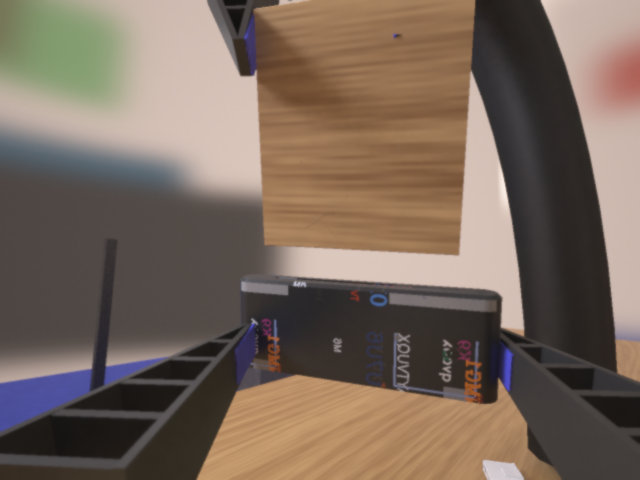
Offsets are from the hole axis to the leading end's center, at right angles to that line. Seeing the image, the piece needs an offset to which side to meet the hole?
The right
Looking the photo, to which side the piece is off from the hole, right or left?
Left
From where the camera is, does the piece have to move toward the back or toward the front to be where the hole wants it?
back
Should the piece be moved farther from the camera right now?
Yes
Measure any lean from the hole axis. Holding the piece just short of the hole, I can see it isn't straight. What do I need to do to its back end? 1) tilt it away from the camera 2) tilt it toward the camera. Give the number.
1
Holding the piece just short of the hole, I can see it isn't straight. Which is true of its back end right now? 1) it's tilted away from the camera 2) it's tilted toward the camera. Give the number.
2
